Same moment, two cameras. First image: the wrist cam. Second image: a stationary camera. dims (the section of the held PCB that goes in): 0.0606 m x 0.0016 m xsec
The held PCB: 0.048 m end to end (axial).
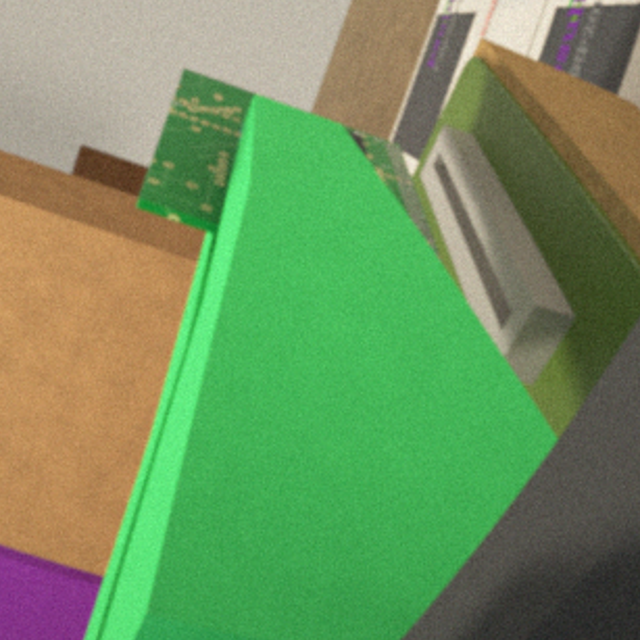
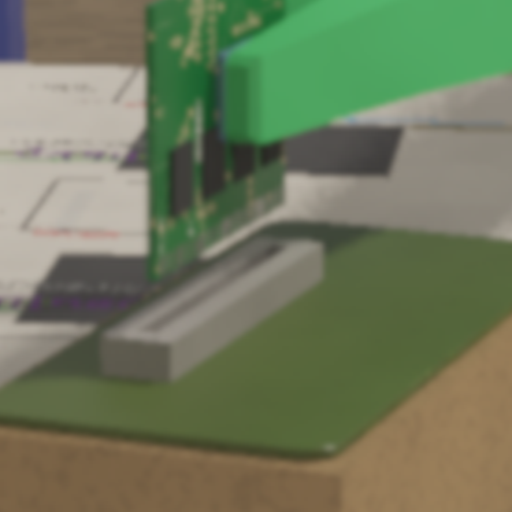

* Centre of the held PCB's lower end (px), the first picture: (422, 213)
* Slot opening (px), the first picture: (465, 225)
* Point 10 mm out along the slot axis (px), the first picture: (416, 208)
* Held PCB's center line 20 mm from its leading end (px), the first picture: (319, 177)
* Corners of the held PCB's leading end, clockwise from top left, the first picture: (401, 147), (456, 298), (451, 307), (398, 153)
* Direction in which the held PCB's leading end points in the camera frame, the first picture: [0.93, 0.32, 0.15]
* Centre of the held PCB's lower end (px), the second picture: (219, 241)
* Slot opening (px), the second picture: (216, 287)
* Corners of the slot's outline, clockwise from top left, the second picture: (137, 330), (272, 245), (289, 246), (156, 332)
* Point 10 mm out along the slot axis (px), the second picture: (216, 233)
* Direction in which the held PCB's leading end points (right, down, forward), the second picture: [0.00, 0.98, 0.19]
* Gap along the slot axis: 8.5 mm
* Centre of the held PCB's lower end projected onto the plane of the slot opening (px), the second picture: (219, 287)
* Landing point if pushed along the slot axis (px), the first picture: (464, 227)
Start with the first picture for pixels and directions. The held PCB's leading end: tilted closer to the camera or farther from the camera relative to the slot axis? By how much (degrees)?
0.4° farther
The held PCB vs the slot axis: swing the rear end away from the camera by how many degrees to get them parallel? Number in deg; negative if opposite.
0.4
